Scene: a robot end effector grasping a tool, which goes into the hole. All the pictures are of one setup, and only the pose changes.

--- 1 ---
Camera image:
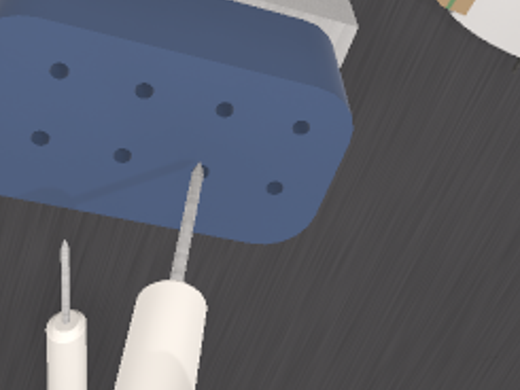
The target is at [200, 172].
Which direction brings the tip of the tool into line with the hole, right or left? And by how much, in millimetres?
0 mm

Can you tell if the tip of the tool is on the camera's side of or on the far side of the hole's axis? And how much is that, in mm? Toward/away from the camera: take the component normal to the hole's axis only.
camera's side, 4 mm

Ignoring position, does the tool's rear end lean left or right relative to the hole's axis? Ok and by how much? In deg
left, 6.0 deg

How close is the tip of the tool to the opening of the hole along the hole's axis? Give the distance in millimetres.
1 mm

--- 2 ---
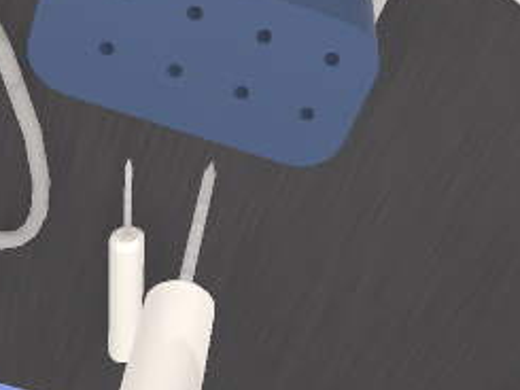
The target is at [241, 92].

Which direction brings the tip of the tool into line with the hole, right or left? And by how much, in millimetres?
right, 3 mm

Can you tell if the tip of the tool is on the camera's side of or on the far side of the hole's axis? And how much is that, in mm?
far side, 1 mm

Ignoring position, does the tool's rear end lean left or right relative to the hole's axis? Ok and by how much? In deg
0.0 deg

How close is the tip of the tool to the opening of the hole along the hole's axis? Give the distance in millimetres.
23 mm

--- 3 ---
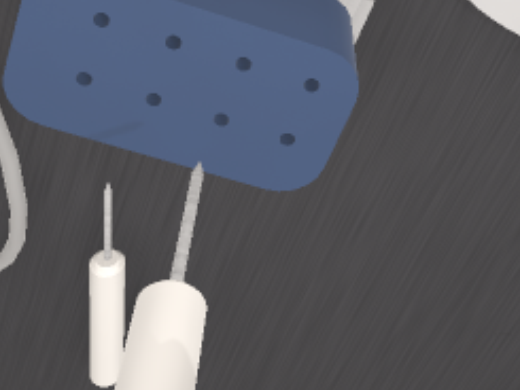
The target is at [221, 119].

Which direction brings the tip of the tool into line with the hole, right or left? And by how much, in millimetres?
right, 3 mm

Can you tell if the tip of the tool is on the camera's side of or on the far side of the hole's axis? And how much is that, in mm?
camera's side, 5 mm

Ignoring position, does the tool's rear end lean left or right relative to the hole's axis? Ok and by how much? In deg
0.0 deg

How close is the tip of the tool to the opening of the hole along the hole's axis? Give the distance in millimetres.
20 mm

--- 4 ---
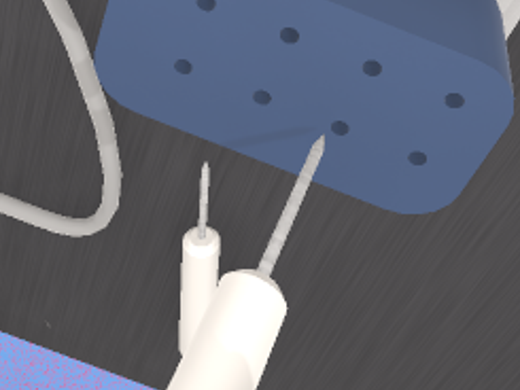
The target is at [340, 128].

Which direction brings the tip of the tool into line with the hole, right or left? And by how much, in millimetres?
right, 3 mm

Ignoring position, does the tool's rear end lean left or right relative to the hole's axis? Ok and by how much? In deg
left, 10.6 deg

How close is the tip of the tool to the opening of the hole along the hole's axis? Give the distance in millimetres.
2 mm

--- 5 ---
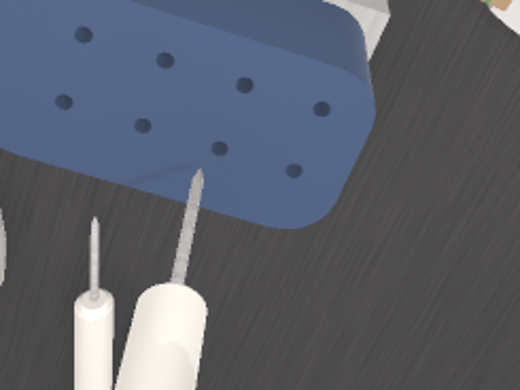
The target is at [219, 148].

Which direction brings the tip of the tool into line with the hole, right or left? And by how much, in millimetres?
right, 3 mm

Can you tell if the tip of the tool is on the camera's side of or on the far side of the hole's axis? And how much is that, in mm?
far side, 4 mm

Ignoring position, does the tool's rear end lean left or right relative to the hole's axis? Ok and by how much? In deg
0.0 deg

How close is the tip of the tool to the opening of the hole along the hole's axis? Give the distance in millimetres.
2 mm

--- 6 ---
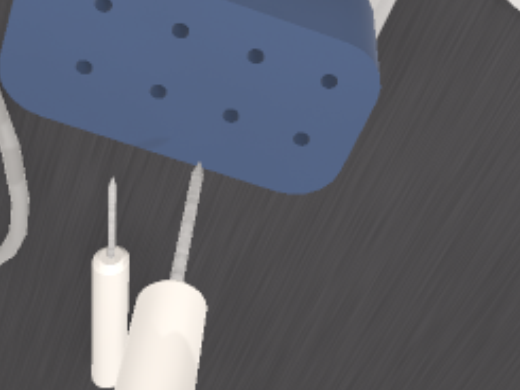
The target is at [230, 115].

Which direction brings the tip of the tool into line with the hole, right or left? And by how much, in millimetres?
right, 4 mm

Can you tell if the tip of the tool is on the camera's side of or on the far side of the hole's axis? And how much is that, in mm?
far side, 4 mm

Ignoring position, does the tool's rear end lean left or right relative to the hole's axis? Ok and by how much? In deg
right, 1.9 deg

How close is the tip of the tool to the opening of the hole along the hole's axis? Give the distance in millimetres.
11 mm
